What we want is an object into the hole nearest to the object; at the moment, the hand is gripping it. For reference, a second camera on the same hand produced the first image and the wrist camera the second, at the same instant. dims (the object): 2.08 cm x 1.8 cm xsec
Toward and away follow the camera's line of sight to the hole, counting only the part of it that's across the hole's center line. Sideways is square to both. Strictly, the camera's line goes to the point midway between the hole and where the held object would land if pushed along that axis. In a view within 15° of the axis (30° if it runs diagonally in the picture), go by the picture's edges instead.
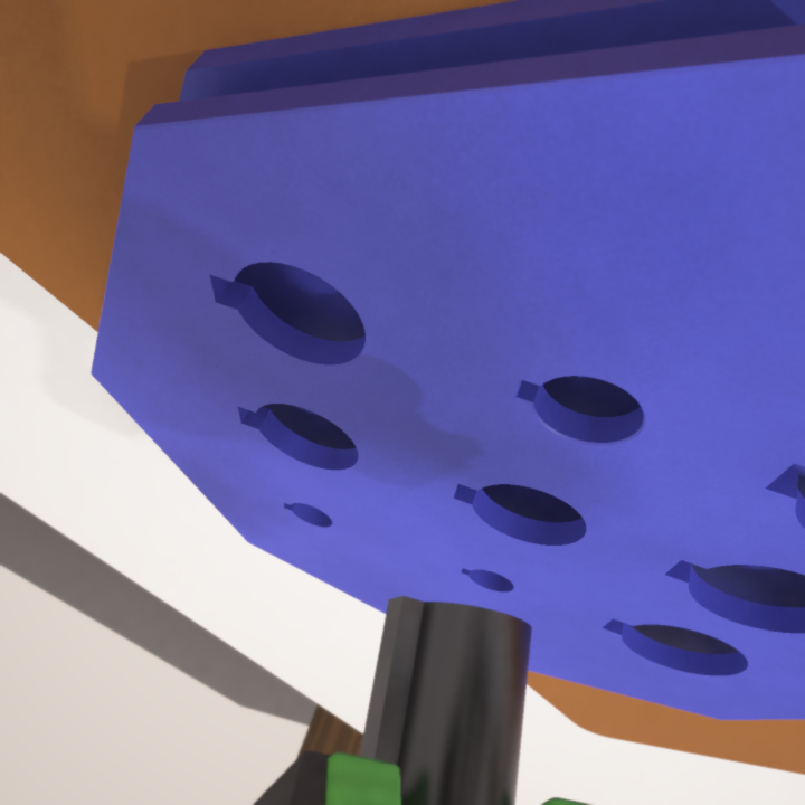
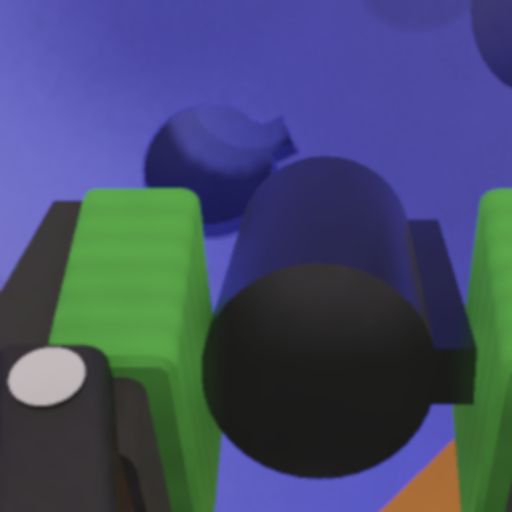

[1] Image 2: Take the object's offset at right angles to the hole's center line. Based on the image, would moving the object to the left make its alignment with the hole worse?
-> No

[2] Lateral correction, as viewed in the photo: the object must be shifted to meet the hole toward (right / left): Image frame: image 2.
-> Left

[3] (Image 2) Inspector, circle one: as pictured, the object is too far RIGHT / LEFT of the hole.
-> Right

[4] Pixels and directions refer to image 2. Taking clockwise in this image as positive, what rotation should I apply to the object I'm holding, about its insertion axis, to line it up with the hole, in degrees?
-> -24°

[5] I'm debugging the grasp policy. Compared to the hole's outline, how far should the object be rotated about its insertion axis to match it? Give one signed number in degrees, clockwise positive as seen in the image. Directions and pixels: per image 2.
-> -24°

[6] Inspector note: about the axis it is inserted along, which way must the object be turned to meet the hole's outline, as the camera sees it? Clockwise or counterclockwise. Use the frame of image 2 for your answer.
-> counterclockwise

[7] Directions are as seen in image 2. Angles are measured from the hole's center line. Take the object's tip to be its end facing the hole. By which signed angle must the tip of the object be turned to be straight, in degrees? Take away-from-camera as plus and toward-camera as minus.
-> -6°

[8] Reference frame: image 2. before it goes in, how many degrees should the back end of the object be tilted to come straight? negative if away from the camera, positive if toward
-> -6°

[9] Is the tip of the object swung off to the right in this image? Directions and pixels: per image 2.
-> Yes.
